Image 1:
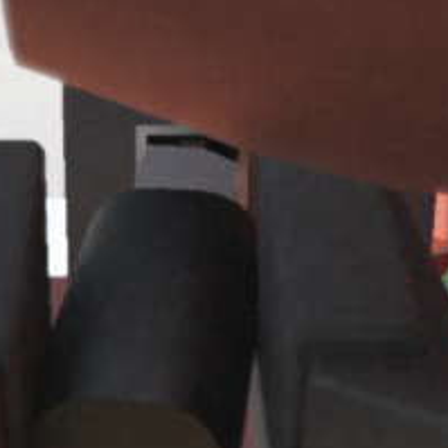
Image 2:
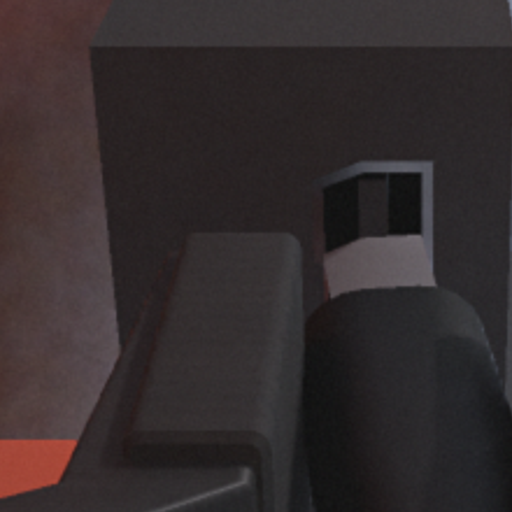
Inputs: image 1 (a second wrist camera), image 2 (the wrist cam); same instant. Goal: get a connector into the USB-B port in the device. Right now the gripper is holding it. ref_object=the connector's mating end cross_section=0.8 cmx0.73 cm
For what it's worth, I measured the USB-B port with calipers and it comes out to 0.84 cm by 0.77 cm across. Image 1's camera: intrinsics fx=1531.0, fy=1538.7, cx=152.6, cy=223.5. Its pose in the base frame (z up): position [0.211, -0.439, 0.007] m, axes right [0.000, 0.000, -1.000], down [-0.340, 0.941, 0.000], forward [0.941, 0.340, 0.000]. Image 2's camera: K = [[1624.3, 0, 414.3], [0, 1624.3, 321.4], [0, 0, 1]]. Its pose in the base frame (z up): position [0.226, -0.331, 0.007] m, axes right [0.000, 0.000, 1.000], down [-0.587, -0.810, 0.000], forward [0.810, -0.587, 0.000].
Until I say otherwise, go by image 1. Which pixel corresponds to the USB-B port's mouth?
(191, 180)
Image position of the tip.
(192, 192)
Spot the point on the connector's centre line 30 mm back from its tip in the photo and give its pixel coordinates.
(143, 400)
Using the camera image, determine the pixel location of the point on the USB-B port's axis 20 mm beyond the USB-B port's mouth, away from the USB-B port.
(198, 297)
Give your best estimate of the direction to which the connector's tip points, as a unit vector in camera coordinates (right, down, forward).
[0.13, -0.45, 0.88]
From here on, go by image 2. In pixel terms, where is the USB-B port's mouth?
(372, 221)
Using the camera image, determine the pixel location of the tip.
(372, 284)
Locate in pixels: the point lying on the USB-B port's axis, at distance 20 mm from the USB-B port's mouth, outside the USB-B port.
(366, 350)
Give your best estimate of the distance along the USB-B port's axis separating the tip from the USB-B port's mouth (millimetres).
6.6 mm
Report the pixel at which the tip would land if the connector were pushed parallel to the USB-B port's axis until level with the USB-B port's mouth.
(374, 245)
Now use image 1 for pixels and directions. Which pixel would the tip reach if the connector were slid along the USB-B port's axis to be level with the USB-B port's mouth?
(191, 158)
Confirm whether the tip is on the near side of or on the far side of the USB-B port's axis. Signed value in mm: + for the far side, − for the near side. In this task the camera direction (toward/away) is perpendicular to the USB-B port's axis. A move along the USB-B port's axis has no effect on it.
-2.1
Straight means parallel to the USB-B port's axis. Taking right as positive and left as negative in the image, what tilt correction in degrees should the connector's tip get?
-7°
